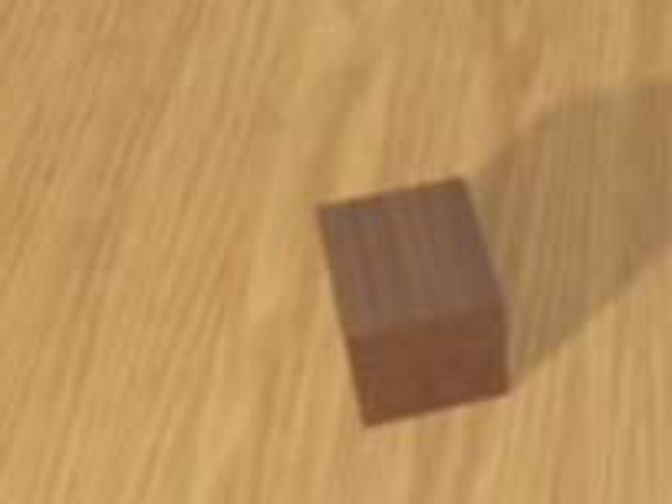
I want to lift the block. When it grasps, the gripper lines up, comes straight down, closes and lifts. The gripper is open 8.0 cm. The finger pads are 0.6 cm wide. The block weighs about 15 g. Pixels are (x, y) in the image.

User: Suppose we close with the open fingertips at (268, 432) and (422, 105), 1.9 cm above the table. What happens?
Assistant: It slips out as the fingers close.
